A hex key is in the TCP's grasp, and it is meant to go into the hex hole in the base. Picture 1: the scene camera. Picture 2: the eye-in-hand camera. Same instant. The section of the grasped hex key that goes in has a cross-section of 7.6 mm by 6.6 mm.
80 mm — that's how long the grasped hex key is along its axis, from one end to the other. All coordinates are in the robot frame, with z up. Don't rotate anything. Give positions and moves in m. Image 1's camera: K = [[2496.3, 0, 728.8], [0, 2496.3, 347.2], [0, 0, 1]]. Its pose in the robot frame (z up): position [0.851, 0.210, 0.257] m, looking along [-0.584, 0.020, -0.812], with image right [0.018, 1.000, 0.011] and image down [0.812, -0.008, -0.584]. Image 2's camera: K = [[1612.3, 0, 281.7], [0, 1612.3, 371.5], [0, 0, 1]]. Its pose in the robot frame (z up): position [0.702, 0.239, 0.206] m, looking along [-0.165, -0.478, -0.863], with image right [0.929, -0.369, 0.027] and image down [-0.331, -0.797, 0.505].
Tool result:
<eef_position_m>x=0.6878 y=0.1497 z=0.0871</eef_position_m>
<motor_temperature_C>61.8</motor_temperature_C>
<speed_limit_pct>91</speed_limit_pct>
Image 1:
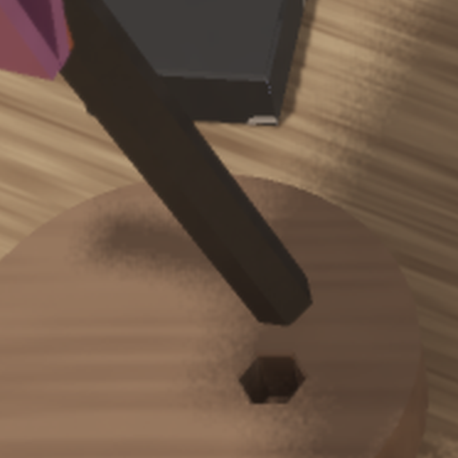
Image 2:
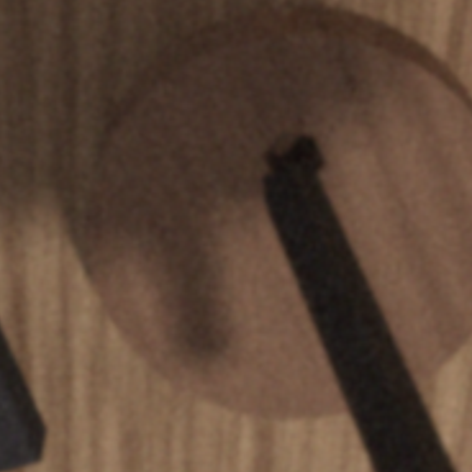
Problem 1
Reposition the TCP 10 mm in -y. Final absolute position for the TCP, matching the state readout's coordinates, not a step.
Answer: x=0.6878 y=0.1397 z=0.0871

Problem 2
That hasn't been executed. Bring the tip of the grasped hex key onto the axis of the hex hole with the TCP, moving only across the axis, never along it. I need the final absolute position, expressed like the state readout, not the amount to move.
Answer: x=0.6877 y=0.1461 z=0.0871

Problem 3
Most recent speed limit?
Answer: 91%
